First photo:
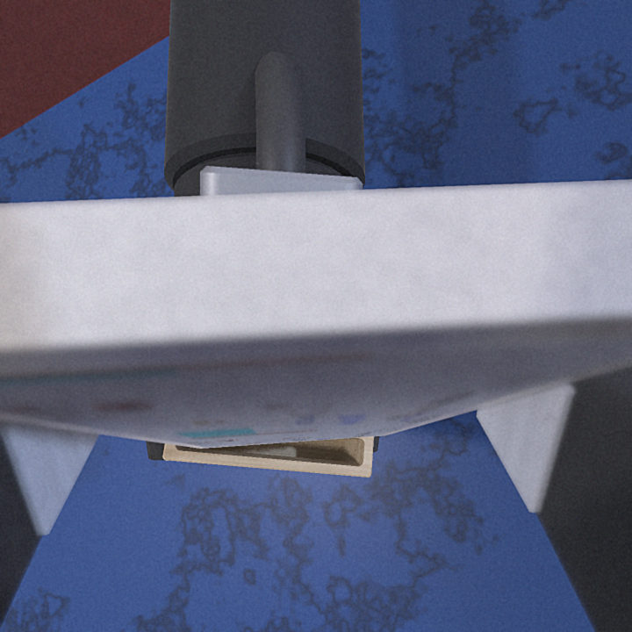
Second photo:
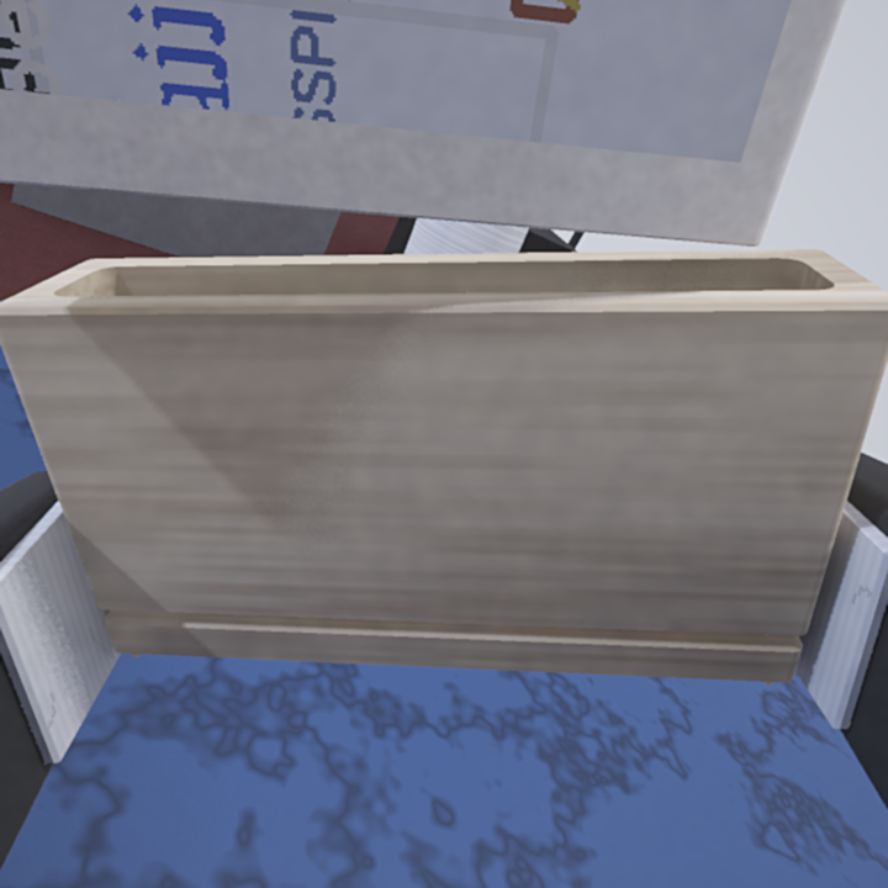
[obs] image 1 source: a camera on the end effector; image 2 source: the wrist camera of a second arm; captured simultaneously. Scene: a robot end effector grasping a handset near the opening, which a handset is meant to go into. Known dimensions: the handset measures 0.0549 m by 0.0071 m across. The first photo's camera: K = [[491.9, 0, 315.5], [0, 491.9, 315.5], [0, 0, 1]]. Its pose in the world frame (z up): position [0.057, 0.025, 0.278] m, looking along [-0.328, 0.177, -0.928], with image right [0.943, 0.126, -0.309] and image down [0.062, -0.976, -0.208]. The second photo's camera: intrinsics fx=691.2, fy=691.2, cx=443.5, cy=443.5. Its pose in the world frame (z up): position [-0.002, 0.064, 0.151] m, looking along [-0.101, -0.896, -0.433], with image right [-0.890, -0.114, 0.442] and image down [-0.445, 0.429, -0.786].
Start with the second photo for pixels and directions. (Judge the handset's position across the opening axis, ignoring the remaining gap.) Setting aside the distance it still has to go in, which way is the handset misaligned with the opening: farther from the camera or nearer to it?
Nearer
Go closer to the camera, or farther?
Farther.
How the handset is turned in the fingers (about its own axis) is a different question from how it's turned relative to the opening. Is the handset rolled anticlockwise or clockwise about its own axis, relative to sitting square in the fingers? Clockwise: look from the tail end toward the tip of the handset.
anticlockwise
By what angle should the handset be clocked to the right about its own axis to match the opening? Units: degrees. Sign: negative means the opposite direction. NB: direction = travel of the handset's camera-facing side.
-9.0
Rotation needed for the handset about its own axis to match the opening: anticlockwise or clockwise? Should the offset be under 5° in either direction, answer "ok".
clockwise
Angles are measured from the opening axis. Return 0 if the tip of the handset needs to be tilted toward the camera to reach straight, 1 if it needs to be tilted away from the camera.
0
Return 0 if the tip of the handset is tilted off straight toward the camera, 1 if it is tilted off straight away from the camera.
1
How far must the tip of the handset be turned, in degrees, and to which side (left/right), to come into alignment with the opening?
7.5 degrees, right
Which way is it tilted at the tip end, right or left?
left
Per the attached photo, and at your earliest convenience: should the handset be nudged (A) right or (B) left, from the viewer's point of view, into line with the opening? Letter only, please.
A
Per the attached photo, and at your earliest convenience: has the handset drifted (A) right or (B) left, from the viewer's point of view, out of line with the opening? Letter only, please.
B
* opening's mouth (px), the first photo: (273, 444)
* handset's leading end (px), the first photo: (293, 429)
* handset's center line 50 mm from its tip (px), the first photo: (292, 412)
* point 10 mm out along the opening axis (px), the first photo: (276, 445)
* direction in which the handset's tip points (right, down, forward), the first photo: [-0.04, 0.28, 0.96]
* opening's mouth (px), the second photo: (427, 276)
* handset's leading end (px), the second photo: (344, 197)
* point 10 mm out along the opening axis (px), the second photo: (420, 131)
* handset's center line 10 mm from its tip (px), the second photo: (348, 18)
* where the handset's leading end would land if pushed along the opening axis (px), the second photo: (354, 296)
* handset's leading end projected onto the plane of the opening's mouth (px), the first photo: (290, 429)
